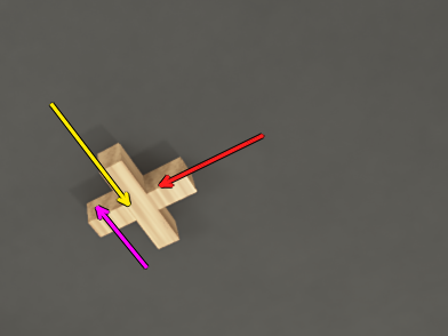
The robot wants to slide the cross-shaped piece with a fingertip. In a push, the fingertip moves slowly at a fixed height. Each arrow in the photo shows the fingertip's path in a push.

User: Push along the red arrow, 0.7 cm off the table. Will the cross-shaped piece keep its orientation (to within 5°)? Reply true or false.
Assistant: true
